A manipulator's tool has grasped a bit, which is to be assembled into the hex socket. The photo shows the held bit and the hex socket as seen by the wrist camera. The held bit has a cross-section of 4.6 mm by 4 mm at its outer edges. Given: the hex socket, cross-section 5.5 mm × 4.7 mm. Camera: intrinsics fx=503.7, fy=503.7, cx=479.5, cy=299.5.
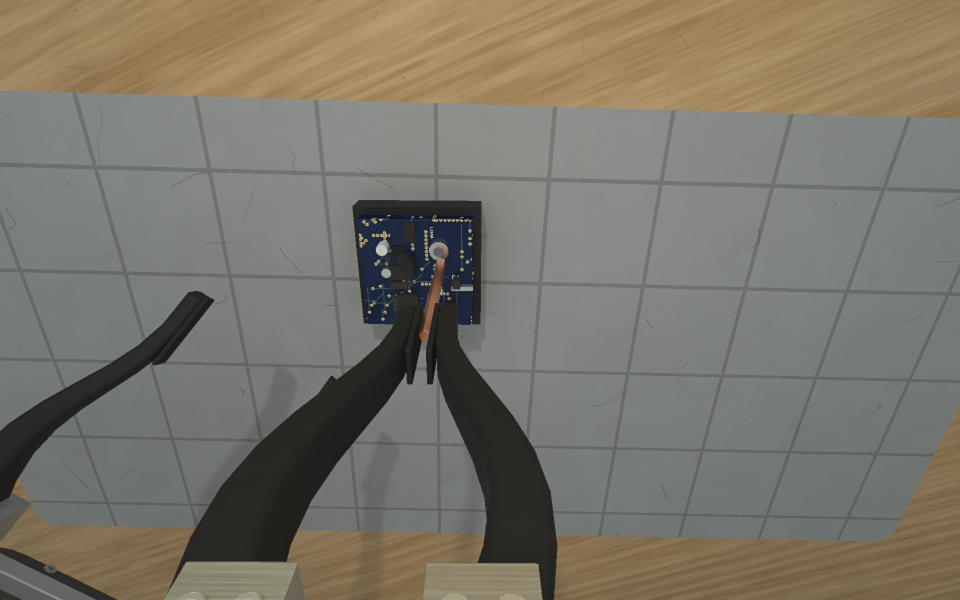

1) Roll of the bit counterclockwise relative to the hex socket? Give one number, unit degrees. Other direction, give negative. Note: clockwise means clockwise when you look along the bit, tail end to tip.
14

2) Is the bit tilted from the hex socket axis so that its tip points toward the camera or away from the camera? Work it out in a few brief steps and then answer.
If it were straight, the bit would be seen about 21° from end-on
It's seen about 19° from end-on
Its tail end leans 21 - 19 = 2° toward the camera, so its tip points away from the camera
So: Away

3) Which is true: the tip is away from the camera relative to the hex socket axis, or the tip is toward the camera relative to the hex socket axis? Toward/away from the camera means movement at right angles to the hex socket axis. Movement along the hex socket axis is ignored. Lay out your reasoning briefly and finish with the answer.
Tip at [441, 262], hex socket at [438, 251]
Gap along the axis ≈ 3.8 mm
Pushed straight in, it lands at [441, 259]
Its miss has a component of 6.7 px away from the camera
Scale that way ≈ 1.98 px/mm
Offset = 6.7 / 1.98 = 3.4 mm
So: Away

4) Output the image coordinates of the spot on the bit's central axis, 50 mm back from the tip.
[432, 303]

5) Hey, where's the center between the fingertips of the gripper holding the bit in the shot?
[429, 317]

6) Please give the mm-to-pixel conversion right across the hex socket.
2.1
